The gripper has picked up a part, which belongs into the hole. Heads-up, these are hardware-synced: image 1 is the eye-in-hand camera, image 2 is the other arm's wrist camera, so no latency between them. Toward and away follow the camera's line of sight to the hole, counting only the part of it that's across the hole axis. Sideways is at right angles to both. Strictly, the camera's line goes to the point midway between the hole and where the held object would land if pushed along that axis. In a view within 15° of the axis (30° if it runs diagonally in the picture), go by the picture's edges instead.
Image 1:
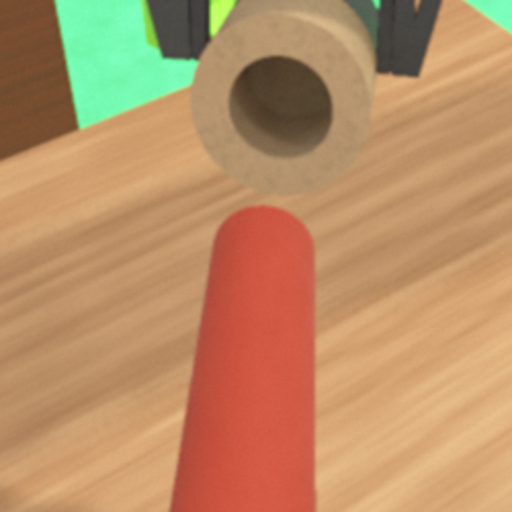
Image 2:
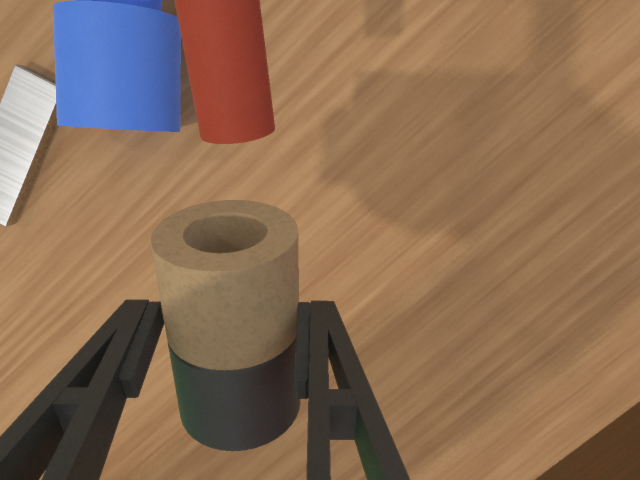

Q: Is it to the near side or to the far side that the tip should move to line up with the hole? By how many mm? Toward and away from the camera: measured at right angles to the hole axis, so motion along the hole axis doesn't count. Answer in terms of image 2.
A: near side, 14 mm
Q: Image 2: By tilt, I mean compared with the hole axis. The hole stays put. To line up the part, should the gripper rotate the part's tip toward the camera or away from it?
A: Rotate the tip 3° away from the camera.
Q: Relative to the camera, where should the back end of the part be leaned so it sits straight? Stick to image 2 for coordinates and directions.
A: Toward the camera
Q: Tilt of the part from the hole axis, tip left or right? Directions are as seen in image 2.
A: right
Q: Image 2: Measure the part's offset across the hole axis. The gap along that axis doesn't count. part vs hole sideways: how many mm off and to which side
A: 3 mm, right
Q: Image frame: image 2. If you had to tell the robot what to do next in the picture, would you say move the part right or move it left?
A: I'd say move it left.
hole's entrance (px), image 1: (280, 108)
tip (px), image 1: (264, 252)
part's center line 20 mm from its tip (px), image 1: (257, 336)
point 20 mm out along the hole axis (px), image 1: (260, 166)
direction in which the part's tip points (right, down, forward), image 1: [-0.07, -0.59, 0.80]
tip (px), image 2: (237, 131)
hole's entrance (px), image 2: (225, 231)
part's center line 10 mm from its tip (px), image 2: (228, 70)
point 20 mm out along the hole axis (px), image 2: (214, 102)
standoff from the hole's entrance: 11 mm
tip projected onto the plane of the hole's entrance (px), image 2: (242, 192)
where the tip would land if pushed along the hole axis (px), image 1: (274, 217)
